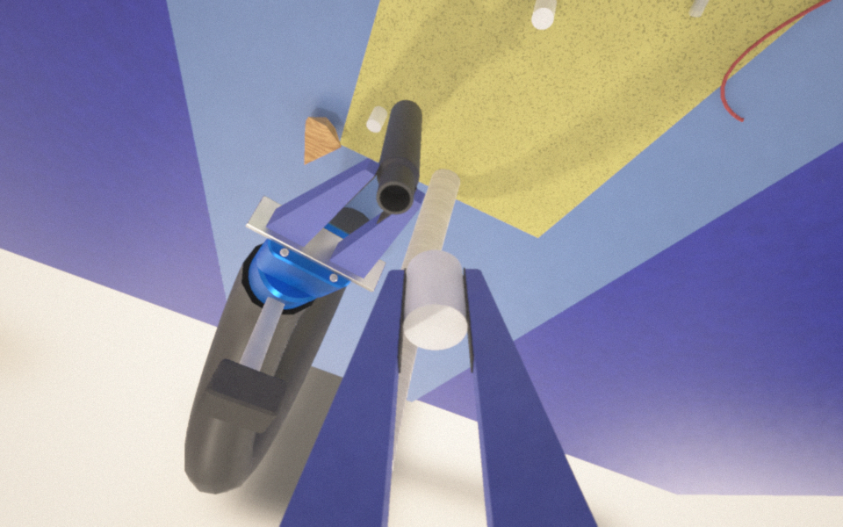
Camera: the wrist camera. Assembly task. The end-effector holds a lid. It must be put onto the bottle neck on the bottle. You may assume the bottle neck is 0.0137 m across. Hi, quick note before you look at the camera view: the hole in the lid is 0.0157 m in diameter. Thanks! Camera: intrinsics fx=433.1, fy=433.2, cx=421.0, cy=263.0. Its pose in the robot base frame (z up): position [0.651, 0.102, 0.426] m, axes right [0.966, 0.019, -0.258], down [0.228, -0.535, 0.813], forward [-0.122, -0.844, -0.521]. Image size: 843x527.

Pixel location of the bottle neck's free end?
(394, 198)
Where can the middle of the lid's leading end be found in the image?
(434, 271)
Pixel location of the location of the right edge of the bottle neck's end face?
(413, 199)
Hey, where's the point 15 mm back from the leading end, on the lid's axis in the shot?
(434, 301)
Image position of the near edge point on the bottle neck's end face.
(395, 181)
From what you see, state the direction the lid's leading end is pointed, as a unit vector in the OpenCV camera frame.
[0.02, -0.60, 0.80]
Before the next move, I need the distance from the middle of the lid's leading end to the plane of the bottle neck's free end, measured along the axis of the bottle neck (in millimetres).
23.8
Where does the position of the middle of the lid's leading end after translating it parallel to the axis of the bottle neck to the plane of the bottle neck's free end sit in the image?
(434, 233)
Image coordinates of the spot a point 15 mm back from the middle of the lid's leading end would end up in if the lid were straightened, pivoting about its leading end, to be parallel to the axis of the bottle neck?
(434, 301)
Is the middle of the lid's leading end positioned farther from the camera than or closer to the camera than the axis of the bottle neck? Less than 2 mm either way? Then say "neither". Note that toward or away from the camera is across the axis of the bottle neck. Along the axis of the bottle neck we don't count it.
Farther
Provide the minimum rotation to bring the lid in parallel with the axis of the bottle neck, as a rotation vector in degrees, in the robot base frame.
[0, 0, 0]
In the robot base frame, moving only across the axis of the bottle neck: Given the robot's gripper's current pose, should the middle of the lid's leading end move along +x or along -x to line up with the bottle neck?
-x
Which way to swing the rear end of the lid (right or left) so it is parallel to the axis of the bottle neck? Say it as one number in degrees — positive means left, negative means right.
0
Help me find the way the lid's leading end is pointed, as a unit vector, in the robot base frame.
[-0.22, -0.35, -0.91]
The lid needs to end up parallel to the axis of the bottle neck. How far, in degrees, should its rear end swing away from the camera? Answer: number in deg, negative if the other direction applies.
0
